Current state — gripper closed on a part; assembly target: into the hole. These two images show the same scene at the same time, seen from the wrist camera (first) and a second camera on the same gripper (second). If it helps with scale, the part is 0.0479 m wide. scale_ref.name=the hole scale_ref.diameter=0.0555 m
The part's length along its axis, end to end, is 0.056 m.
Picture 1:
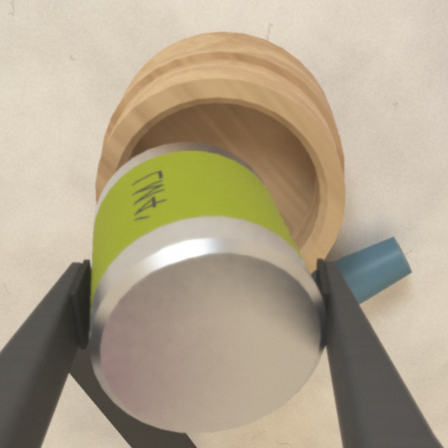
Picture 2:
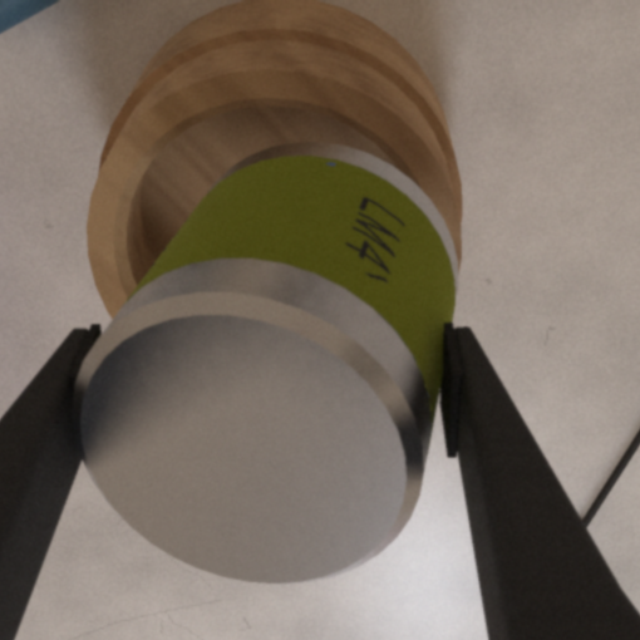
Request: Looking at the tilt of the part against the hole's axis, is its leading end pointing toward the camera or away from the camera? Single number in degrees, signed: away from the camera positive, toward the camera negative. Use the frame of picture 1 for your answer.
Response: 2.1

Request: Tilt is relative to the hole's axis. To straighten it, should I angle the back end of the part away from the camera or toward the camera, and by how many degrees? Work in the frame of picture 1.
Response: Away from the camera, 2.1 degrees

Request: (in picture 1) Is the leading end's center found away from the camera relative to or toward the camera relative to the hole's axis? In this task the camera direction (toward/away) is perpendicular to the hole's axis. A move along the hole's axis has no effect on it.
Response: Away

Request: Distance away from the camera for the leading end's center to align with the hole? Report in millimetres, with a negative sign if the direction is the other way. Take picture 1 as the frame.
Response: -3.5

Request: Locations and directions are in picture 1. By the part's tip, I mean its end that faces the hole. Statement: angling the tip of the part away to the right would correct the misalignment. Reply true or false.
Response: true

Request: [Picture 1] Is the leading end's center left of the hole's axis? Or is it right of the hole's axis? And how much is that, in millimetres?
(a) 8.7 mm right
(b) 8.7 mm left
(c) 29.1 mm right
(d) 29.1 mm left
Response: b

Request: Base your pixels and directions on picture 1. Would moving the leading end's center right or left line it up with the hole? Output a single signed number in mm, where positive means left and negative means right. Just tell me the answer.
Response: -8.7
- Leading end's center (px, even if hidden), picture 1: (185, 225)
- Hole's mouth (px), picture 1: (220, 204)
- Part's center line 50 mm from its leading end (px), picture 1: (209, 333)
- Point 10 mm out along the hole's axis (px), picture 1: (219, 220)
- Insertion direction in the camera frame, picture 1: [-0.01, -0.53, 0.85]
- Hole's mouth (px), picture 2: (275, 256)
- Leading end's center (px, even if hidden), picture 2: (324, 268)
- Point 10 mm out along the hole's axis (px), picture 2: (272, 281)
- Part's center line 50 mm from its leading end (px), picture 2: (251, 435)
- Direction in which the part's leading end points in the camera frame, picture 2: [0.17, -0.53, 0.83]
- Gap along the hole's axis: 9.0 mm
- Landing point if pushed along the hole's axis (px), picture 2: (324, 245)
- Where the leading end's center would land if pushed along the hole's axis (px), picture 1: (188, 210)

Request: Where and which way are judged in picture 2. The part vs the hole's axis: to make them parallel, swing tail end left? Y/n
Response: No
